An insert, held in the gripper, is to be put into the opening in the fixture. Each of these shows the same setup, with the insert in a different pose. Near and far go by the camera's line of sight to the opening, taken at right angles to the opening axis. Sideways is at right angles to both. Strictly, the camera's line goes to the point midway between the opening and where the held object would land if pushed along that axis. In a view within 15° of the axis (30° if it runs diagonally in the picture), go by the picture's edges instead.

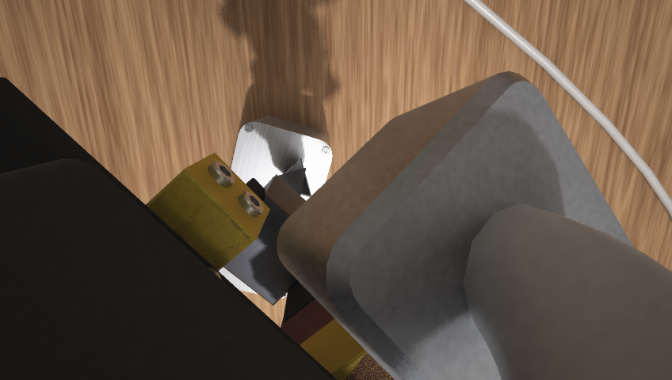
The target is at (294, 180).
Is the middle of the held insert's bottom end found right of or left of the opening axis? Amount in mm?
Left, 0.4 mm
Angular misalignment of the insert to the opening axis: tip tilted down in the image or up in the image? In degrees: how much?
0°

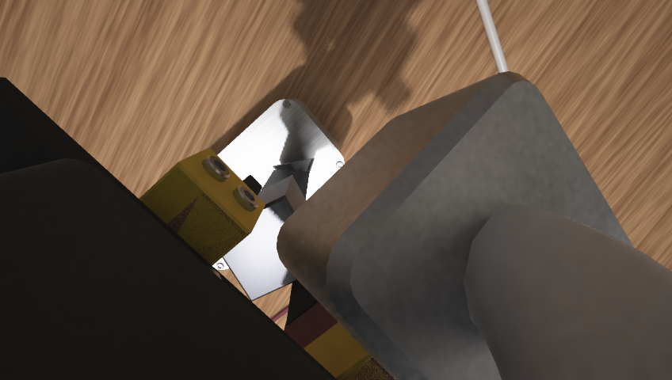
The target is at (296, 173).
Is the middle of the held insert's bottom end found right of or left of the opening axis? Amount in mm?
Left, 2.1 mm
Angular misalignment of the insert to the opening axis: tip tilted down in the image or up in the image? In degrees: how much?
0°

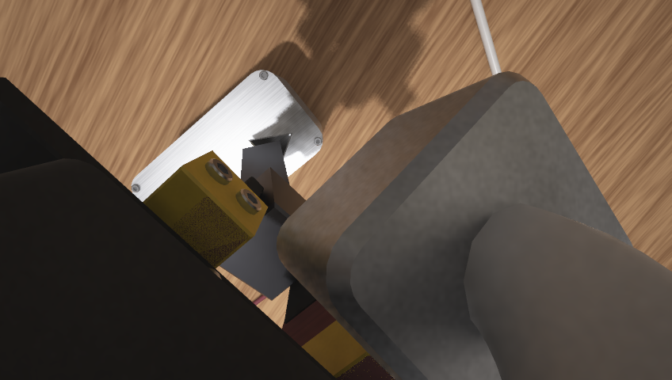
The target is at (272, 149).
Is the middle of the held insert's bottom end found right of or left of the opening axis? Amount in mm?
Left, 3.8 mm
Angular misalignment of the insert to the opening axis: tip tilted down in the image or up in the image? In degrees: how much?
Up, 11°

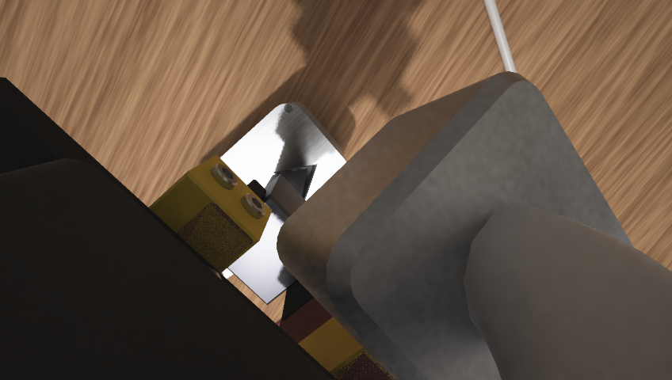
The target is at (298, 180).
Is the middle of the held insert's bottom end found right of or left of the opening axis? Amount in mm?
Left, 3.6 mm
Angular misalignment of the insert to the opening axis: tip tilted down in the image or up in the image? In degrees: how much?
0°

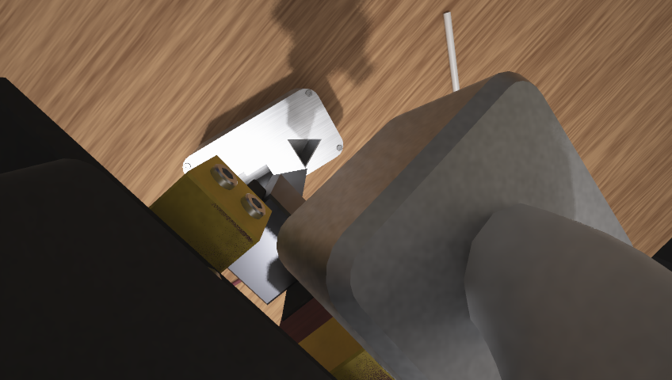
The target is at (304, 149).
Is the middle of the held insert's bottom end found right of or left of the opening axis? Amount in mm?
Left, 16.8 mm
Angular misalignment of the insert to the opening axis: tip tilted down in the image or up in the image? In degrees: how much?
Down, 1°

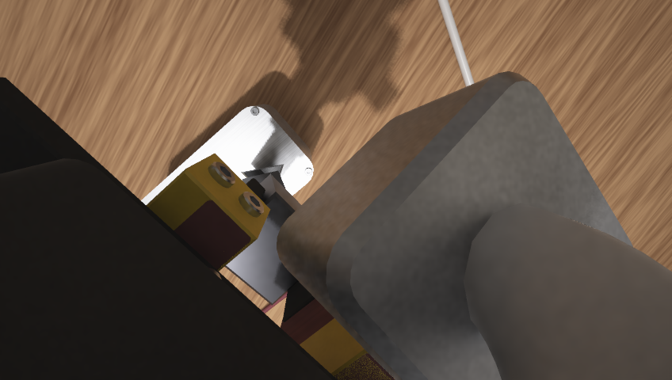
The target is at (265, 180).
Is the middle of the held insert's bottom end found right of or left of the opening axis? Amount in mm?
Left, 0.3 mm
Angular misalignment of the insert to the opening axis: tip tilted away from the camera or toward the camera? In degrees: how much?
Away, 4°

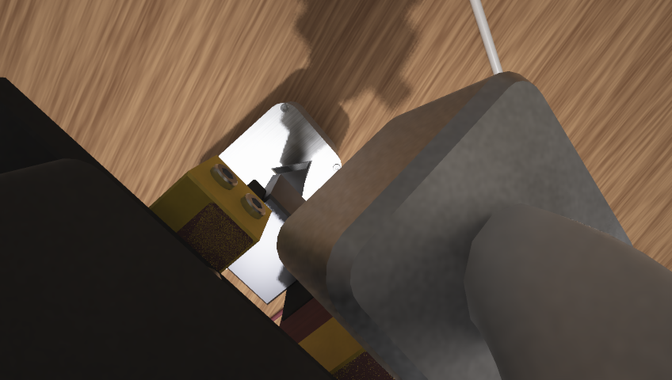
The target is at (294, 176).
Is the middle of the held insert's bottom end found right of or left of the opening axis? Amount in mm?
0.0 mm
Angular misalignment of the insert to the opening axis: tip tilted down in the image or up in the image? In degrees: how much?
0°

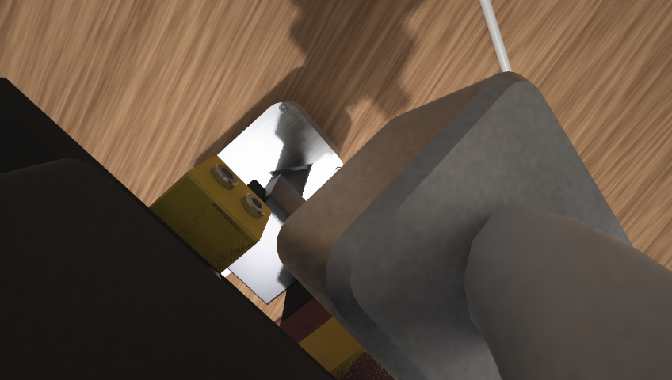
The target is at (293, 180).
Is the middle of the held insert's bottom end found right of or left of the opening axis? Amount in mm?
Left, 0.7 mm
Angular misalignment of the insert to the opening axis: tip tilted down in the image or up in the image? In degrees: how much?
0°
